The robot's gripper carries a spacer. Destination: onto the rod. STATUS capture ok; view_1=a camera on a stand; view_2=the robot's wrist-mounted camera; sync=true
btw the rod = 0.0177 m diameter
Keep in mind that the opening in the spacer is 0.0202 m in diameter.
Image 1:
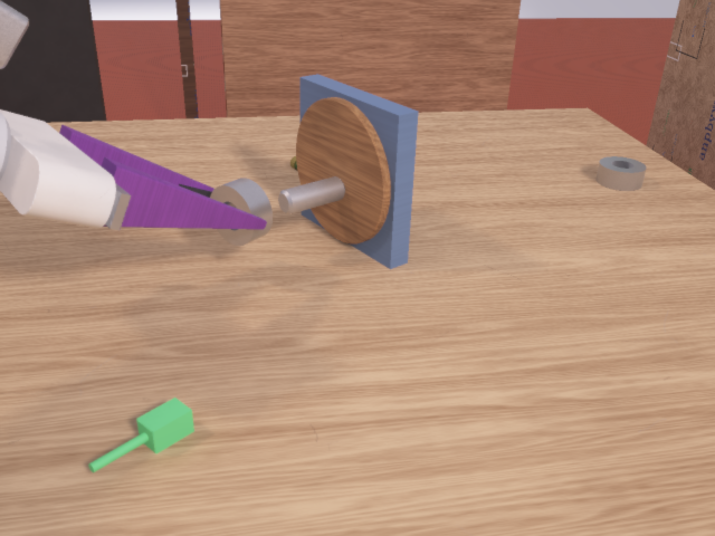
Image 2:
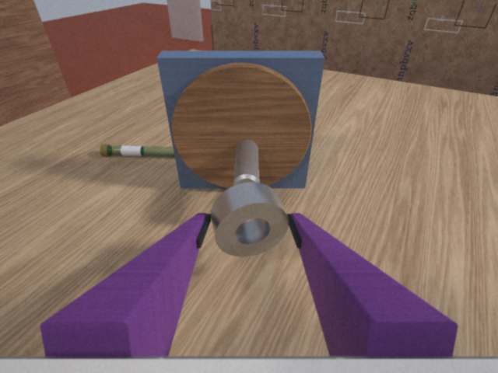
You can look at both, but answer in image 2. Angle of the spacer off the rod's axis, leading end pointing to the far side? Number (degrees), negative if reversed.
+1
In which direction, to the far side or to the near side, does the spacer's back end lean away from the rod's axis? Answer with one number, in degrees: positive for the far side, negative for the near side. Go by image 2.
-1
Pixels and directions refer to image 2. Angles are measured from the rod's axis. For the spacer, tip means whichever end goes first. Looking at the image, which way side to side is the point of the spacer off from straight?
Left
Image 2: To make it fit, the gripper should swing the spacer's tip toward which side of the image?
Right
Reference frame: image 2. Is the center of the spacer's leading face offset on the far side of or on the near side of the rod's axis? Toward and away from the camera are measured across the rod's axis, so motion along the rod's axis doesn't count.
near side
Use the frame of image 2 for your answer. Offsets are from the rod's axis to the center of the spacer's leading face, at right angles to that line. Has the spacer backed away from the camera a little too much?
No
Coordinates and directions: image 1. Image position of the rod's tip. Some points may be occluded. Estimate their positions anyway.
(283, 203)
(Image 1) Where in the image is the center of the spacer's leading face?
(250, 207)
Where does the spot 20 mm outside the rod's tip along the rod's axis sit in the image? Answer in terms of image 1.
(259, 209)
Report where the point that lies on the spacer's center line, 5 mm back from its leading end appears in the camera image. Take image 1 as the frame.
(245, 210)
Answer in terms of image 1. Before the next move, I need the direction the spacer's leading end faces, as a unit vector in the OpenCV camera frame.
[0.62, -0.36, 0.70]
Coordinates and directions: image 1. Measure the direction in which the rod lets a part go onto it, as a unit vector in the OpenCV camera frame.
[0.79, -0.28, 0.55]
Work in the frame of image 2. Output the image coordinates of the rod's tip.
(246, 186)
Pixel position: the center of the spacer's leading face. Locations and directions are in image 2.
(245, 210)
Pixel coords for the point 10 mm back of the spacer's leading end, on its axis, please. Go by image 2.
(249, 221)
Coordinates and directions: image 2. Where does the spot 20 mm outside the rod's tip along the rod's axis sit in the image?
(246, 206)
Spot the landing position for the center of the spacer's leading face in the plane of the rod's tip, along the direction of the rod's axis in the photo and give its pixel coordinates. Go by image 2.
(245, 183)
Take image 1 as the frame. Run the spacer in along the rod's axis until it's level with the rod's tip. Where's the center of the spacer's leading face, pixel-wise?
(283, 199)
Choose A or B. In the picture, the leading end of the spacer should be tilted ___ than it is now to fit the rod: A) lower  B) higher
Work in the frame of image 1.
A
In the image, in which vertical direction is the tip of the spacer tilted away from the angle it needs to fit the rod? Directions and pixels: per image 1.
Up
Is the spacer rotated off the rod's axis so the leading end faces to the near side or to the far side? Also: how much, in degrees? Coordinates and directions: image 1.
far side, 12°
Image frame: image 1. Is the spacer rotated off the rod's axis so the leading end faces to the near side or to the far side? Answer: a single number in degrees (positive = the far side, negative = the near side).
+12
